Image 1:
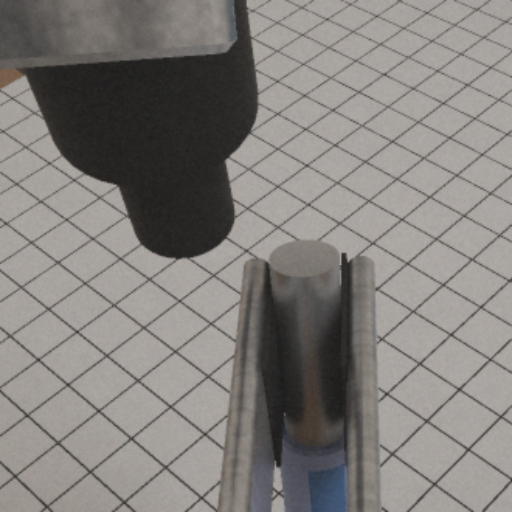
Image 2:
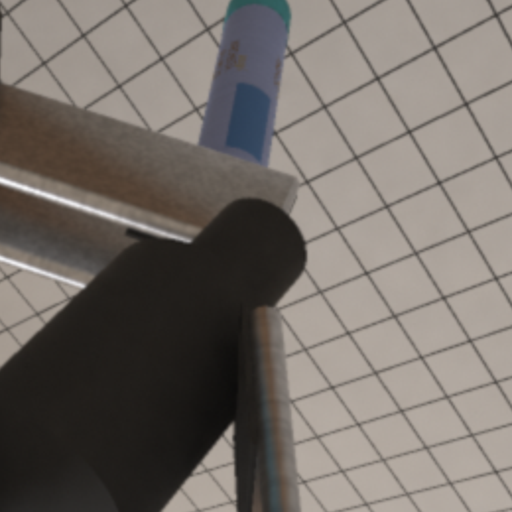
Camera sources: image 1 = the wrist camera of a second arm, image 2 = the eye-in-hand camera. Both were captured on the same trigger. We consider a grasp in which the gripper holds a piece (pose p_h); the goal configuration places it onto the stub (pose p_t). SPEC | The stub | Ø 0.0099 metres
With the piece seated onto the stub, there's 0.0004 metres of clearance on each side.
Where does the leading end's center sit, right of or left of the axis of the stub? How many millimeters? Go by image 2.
right, 6.8 mm
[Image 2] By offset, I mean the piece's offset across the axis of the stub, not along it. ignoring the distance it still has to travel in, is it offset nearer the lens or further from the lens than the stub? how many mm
nearer the lens, 16.6 mm
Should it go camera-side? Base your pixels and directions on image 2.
No.
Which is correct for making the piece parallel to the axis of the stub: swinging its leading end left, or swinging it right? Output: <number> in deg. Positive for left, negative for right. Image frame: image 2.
22.4
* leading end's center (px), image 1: [184, 218]
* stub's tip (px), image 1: [304, 257]
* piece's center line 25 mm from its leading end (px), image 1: [147, 80]
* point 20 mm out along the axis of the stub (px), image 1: [294, 117]
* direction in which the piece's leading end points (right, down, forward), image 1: [0.02, 0.45, 0.89]
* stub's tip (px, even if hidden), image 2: [204, 309]
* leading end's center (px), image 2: [261, 243]
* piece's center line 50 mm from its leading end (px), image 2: [64, 458]
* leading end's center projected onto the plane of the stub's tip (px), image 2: [263, 228]
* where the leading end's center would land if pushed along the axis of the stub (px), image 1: [187, 240]
